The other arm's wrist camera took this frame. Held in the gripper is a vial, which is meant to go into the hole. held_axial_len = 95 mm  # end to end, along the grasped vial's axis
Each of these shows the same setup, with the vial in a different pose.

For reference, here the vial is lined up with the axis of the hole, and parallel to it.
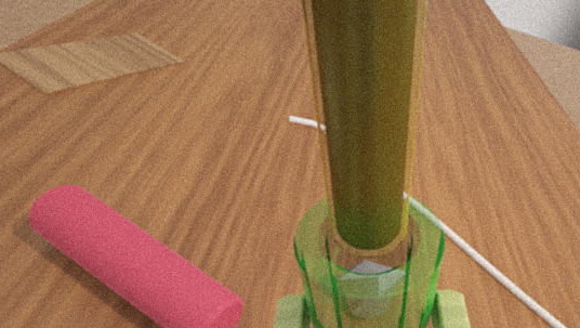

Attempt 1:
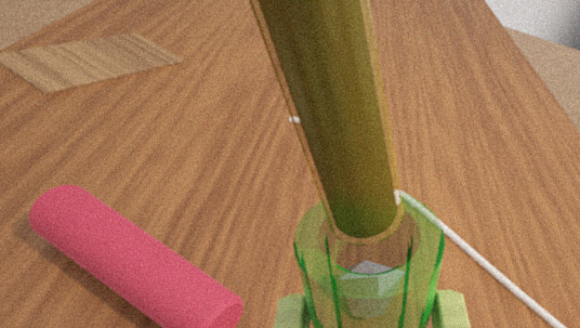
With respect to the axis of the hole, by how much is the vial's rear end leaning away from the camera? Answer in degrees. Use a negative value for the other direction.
+3.4
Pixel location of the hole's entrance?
x=368, y=234

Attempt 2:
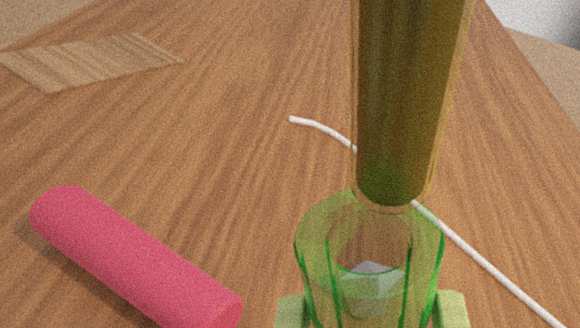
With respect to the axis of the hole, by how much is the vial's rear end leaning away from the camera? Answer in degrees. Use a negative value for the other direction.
-4.9
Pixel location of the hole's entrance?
x=368, y=234

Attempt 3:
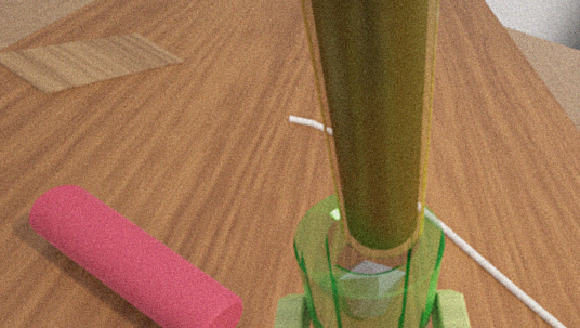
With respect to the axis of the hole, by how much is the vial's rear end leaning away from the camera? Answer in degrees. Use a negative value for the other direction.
-2.5
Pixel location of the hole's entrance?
x=368, y=234

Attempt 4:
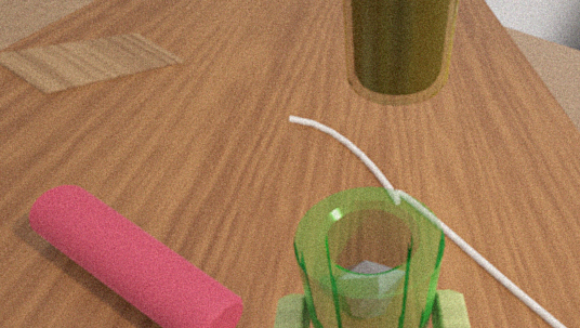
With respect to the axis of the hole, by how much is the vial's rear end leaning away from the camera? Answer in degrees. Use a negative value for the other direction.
+0.2
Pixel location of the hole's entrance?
x=368, y=234

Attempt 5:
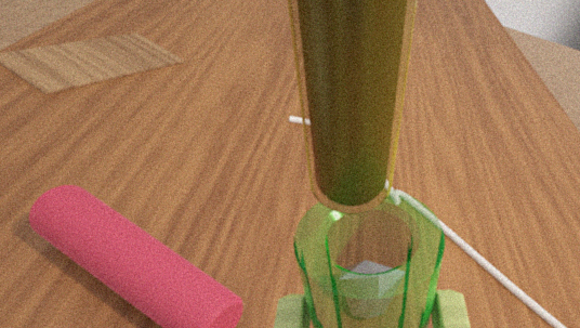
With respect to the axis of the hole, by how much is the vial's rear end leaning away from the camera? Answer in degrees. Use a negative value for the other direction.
-7.9
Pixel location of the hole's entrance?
x=368, y=234
